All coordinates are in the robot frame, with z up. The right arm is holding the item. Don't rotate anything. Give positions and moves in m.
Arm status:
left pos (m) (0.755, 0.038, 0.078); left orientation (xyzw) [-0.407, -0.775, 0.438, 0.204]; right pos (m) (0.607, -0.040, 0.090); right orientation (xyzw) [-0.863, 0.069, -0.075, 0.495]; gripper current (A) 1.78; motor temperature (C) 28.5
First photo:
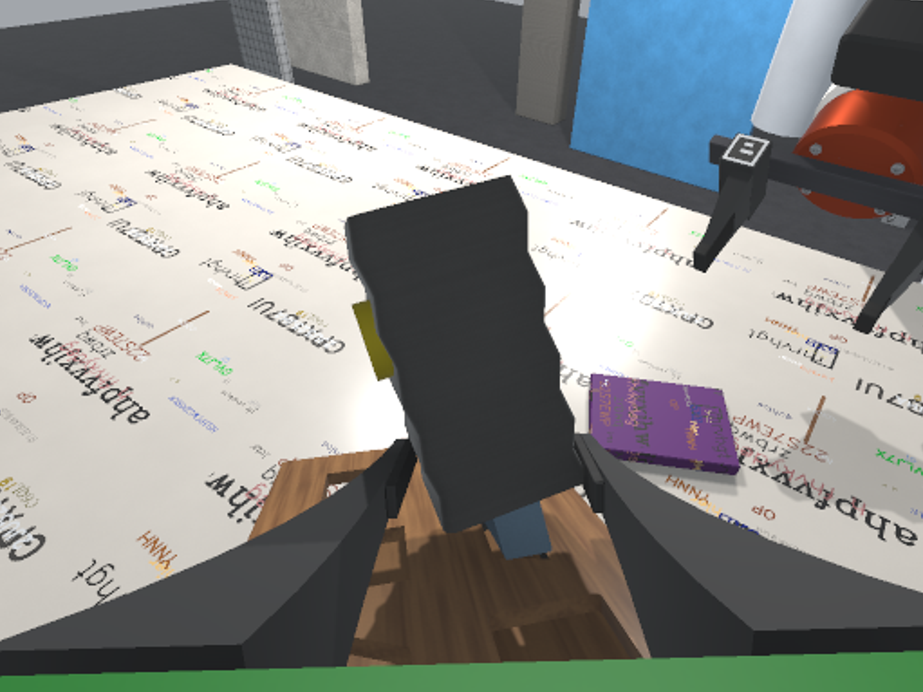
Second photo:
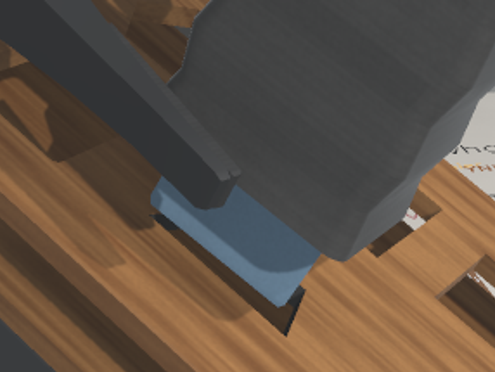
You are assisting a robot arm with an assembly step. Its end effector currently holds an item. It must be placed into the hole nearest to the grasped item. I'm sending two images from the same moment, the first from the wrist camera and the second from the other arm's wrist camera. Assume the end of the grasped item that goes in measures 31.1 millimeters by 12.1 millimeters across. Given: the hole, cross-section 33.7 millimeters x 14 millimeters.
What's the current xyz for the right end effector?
(0.607, -0.040, 0.090)
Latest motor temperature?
28.5 C
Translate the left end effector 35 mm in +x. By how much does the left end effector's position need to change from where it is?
(0.035, 0.000, 0.000)
